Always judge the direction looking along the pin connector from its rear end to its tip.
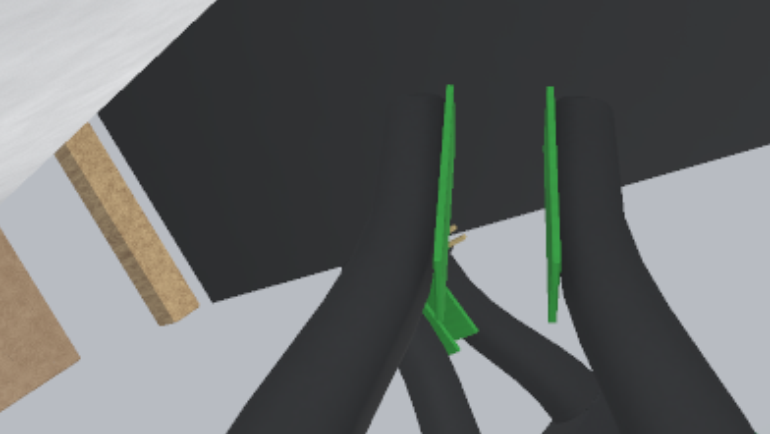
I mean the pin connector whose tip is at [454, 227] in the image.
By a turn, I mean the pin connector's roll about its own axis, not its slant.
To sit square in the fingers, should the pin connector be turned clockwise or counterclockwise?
counterclockwise

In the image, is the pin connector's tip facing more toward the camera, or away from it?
toward
